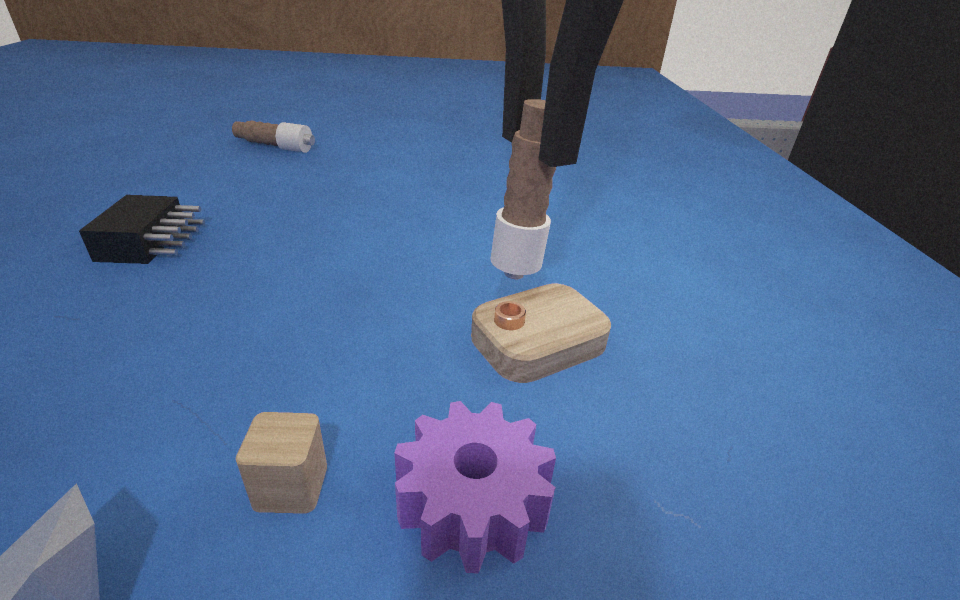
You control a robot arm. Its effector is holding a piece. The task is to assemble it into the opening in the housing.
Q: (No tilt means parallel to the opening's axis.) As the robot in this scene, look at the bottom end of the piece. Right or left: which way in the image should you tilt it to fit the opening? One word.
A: right
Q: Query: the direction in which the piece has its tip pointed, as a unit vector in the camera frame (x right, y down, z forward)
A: [-0.11, 0.82, 0.55]
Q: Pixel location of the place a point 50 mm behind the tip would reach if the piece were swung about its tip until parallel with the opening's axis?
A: (527, 143)
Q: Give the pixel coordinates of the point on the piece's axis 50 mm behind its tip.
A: (536, 143)
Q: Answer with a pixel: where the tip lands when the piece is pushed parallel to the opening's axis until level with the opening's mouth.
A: (510, 309)
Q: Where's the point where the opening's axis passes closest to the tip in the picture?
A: (514, 274)
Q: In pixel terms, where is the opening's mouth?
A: (510, 309)
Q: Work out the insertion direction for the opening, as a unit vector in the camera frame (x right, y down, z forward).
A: [-0.05, 0.82, 0.57]
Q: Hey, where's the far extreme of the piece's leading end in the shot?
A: (514, 269)
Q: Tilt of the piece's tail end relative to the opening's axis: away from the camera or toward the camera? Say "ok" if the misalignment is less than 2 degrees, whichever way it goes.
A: ok
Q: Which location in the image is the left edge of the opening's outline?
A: (499, 308)
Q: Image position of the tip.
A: (513, 274)
